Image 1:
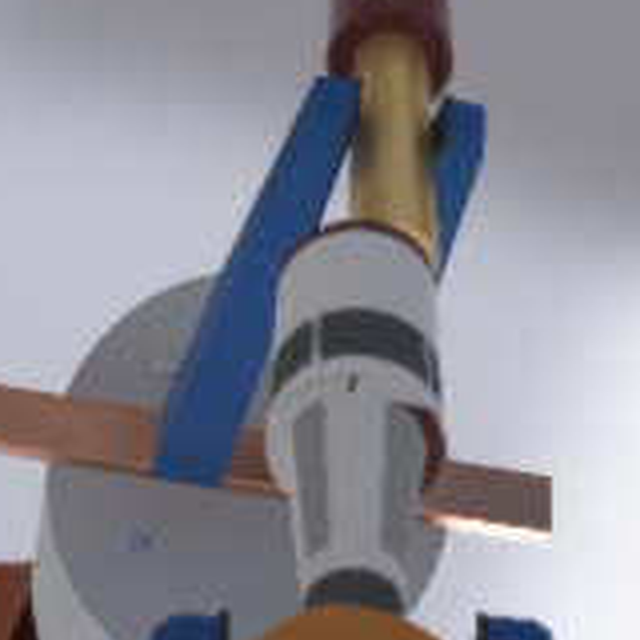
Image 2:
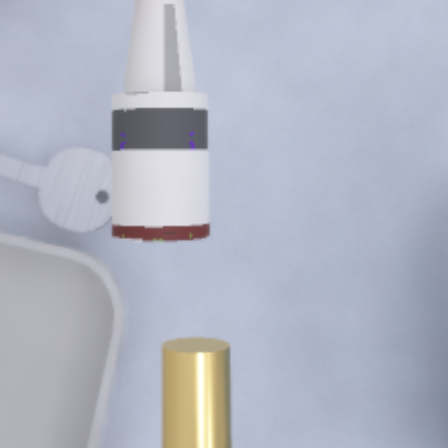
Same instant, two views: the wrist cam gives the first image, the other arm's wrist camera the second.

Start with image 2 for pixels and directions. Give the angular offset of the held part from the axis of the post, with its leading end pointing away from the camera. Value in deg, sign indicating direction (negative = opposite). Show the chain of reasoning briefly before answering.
If it were straight, the held part would be seen about 84° from end-on
It's seen about 85° from end-on
Its tail end leans 85 - 84 = 1° away from the camera, so its leading end points toward the camera
Final answer: -1
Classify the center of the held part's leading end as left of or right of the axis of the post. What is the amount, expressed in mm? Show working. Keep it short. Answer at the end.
Leading end at (160, 236), post at (195, 344)
Gap along the axis ≈ 13.9 mm
Pushed straight on, it lands at (160, 333)
Its miss has a component of 35.2 px left
Scale that way ≈ 6.95 px/mm
Offset = 35.2 / 6.95 = 5.1 mm
Final answer: Left, 5.1 mm
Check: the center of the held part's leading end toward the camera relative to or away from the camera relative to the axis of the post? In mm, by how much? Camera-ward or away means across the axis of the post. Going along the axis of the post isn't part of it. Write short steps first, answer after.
Image 2: leading end at (160, 236), post at (195, 344)
Image 1: leading end at (357, 283), post at (392, 261)
Let g be the gap along the axis, d the offset away from image 2's camera, and s the offset to the right in image 2
s ≈ -5.1 mm
In image 2 it looks 15.1 mm out along the axis: 0.98 g + 0.21 d = 15.1
In image 1 it looks 1.9 mm out along the axis: 0.62 g - 0.77 d + 0.16 s = 1.9
Solving: g = 13.8 mm, d = 7.6 mm
Final answer: Away, 7.6 mm
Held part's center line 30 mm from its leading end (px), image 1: (354, 531)
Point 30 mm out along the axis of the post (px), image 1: (396, 484)
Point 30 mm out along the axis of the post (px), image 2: (194, 127)
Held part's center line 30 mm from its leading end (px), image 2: (159, 39)
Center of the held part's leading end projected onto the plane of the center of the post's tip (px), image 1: (358, 193)
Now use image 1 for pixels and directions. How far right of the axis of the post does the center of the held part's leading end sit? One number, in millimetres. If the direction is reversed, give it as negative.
-3.5
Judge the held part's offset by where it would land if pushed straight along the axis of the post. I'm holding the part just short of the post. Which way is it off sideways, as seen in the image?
Left.
